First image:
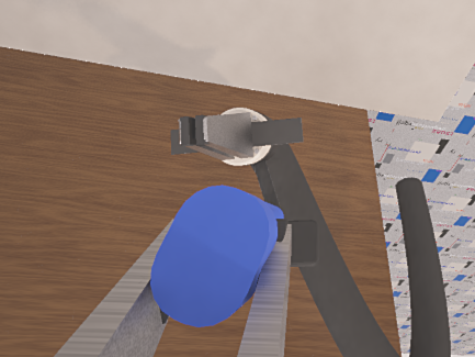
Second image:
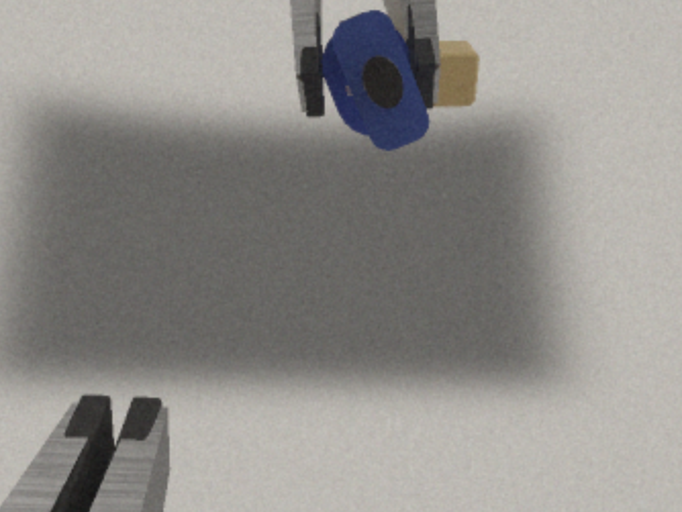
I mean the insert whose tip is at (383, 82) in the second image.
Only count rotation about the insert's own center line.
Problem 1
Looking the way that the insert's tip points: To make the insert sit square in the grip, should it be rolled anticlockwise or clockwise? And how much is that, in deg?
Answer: Anticlockwise, 18°
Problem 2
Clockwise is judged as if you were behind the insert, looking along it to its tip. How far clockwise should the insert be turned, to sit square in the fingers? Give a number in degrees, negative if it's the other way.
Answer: -18
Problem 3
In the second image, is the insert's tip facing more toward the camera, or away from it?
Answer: Toward
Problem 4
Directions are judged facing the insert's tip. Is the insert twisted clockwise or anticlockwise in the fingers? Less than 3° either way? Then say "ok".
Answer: Anticlockwise
